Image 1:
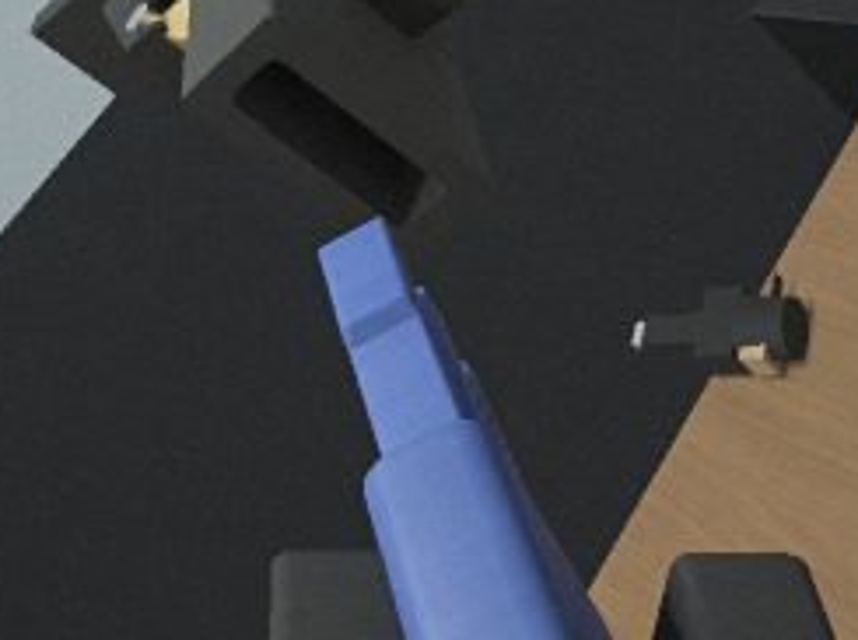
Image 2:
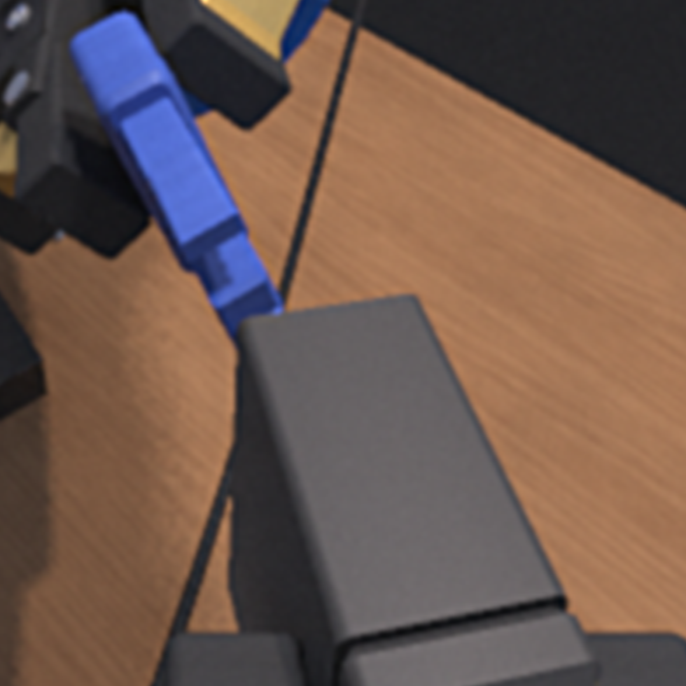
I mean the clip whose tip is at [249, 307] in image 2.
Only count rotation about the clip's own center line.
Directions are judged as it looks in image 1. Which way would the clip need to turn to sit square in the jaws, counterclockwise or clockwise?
clockwise
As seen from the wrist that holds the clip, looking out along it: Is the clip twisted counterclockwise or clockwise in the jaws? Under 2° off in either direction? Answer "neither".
counterclockwise
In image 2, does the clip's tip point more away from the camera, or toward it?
toward
